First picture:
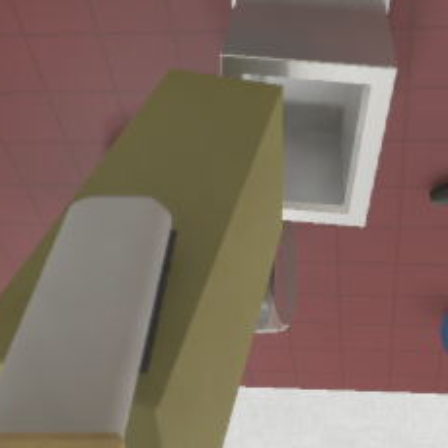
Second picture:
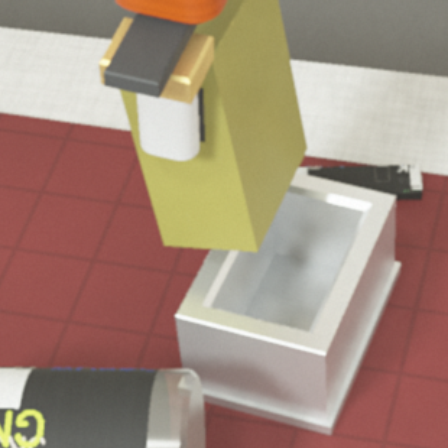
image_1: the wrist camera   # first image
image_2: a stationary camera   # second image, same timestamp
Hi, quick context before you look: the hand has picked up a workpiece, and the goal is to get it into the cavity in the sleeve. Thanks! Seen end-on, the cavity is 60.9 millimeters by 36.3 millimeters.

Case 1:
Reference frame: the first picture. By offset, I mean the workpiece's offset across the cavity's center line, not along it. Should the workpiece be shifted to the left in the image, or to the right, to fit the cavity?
It should be shifted to the right.
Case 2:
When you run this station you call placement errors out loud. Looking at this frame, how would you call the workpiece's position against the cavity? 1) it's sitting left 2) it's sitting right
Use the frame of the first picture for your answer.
1
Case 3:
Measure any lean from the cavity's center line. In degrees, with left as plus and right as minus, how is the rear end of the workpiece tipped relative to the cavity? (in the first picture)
+10°
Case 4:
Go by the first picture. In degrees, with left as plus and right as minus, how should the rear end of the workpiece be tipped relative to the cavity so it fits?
-10°
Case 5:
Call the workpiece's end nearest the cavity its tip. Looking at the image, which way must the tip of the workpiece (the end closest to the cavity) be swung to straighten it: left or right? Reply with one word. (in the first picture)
left
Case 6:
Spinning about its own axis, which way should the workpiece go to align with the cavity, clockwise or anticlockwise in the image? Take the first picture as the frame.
It should go clockwise.
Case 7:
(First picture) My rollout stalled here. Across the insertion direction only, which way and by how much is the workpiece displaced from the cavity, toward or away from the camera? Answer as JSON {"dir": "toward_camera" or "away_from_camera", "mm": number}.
{"dir": "toward_camera", "mm": 9}
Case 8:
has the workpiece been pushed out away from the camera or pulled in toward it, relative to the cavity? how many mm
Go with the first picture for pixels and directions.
pulled in toward the camera, 9 mm
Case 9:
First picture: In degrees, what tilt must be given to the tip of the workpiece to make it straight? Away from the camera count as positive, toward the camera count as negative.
-4°
